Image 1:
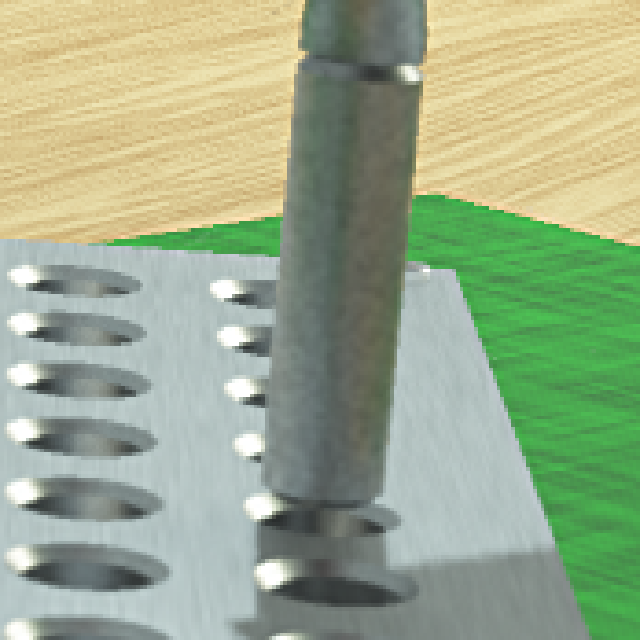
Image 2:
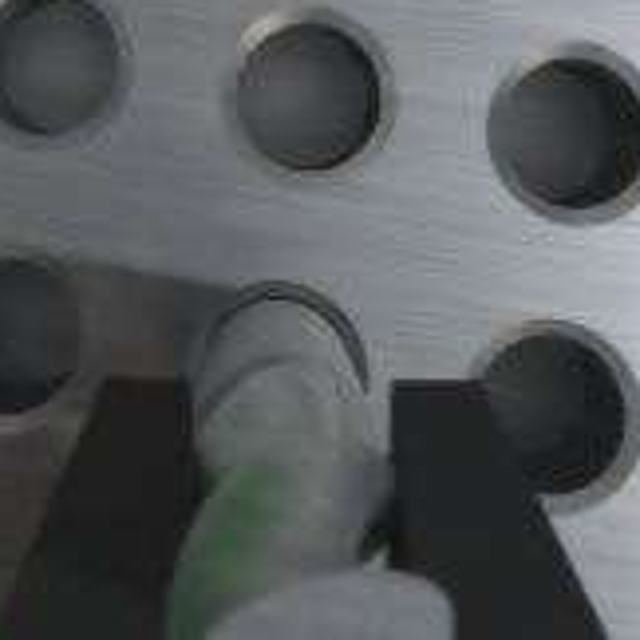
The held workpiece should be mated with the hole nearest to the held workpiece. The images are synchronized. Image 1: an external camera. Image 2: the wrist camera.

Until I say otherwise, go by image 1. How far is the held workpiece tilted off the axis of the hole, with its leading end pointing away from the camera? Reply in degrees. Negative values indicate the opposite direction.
0.0
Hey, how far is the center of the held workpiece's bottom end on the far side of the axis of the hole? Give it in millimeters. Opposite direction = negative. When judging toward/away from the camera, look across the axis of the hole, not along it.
-0.1
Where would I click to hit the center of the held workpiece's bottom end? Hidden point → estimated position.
[321, 496]
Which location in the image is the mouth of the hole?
[322, 514]
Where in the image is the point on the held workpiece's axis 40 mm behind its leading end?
[359, 71]
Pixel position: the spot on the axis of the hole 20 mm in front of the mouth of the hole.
[340, 305]
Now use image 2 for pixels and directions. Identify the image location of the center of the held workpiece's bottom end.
[276, 375]
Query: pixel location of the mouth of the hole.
[276, 376]
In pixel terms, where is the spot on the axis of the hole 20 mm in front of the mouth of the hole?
[280, 408]
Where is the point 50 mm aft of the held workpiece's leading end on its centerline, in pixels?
[289, 478]
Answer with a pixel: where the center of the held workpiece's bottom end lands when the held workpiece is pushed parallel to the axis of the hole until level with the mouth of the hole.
[276, 373]
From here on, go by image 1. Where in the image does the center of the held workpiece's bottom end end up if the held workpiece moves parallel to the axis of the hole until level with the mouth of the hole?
[319, 514]
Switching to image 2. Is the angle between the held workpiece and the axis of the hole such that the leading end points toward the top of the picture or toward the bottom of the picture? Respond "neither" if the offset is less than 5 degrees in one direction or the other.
neither
